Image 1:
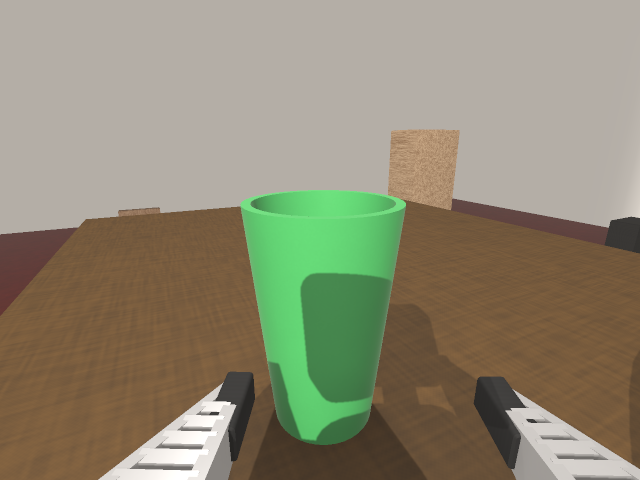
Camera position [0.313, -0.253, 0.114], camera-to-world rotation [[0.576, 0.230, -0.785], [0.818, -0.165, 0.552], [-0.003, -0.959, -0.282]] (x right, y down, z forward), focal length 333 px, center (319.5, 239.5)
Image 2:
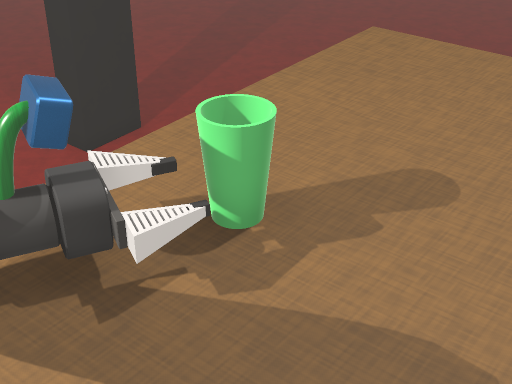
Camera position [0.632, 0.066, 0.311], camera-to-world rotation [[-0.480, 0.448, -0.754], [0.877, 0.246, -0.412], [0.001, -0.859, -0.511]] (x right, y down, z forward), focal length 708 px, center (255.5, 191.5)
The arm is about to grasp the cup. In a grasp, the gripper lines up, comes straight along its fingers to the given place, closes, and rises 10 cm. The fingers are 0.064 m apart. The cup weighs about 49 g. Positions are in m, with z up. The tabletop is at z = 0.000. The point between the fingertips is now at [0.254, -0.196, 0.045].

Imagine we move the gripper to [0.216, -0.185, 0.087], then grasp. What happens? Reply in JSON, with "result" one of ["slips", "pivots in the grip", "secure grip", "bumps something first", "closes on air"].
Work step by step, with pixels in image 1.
Open fingertips: [233, 220] and [409, 221]
Their height above the table: 0.087 m
Way in: clear.
The fingers overlap it by 0.024 m from their tips.
Width at the pads: 0.057 m
Once gripped, the pads press on it about 10° from head-on.
Weight: about 49 g
Center of mass: [323, 314]
The pads can hold that.
Answer: {"result": "secure grip"}

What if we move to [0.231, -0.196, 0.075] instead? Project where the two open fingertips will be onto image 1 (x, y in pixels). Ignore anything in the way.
[220, 268] and [420, 270]

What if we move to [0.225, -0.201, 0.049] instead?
[208, 335] and [390, 338]

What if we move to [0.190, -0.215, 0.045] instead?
[146, 315] and [300, 317]

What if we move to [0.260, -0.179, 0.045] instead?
[315, 373] and [525, 377]
